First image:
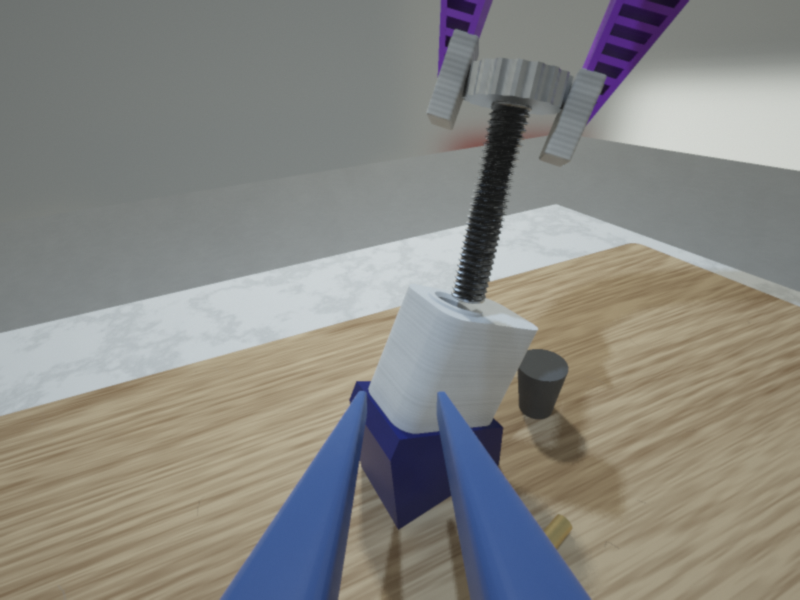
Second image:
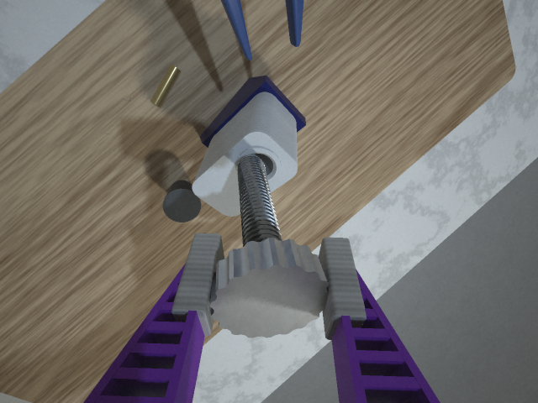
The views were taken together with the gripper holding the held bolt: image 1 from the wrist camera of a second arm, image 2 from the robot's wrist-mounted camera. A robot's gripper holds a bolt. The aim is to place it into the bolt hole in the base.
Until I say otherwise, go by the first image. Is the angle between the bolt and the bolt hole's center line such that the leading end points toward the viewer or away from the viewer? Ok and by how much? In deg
Away, 7°

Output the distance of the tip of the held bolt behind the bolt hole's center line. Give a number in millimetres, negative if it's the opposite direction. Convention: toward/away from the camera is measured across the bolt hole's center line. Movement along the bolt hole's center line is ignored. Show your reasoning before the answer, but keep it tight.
The first image: leading end at [467, 297], bolt hole at [455, 301]
The second image: leading end at [250, 166], bolt hole at [258, 167]
Let g be the gap along the axis, d the offset away from the first image's camera, and s the offset to the right in the first image
s ≈ 4.4 mm
In the first image it looks 3.4 mm out along the axis: 0.98 g + 0.22 d = 3.4
In the second image it looks 0.3 mm out along the axis: 0.58 g + 0.81 d + 0.07 s = 0.3
Solving: g = 4.1 mm, d = -3.0 mm
=> -3.0

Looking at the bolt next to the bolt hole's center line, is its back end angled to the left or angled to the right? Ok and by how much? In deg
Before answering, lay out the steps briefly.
Leading end at [467, 297]
50 mm back along its center line: [493, 184]
If it were straight, that would be at [515, 190]
The difference has a component of 21.8 px to the left
At about 2.45 px/mm, that's 21.8 / 2.45 = 8.9 mm
Its back end leans asin(8.9 / 50) = 10° that way, so its leading end points to the right
=> Left, 10°
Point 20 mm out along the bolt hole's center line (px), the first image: [473, 261]
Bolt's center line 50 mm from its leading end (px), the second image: [259, 223]
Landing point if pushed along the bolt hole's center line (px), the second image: [251, 162]
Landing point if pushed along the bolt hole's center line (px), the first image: [464, 306]

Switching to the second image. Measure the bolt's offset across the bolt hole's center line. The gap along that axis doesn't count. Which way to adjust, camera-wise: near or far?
Far.
